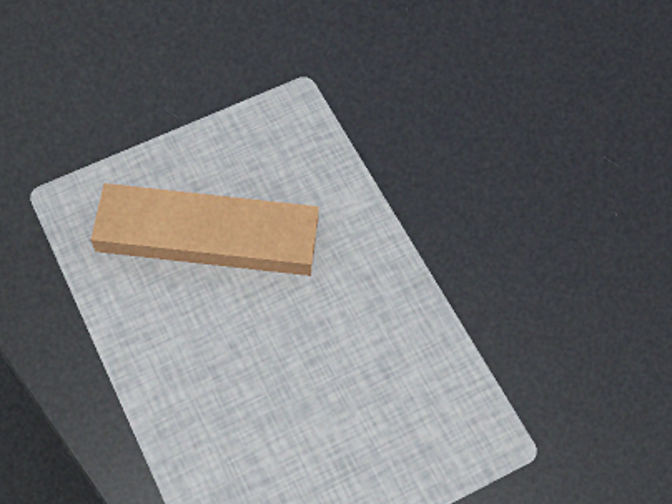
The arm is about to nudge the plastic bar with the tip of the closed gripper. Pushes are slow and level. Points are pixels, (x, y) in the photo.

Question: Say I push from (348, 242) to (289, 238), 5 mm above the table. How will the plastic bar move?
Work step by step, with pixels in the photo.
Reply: In the photo, it goes mostly left.
The center of mass is at (206, 229).
The push's line passes through the center of mass.
Pushing left, through the center of mass, slides it with almost no turn.
Answer: It slides along with almost no turn.
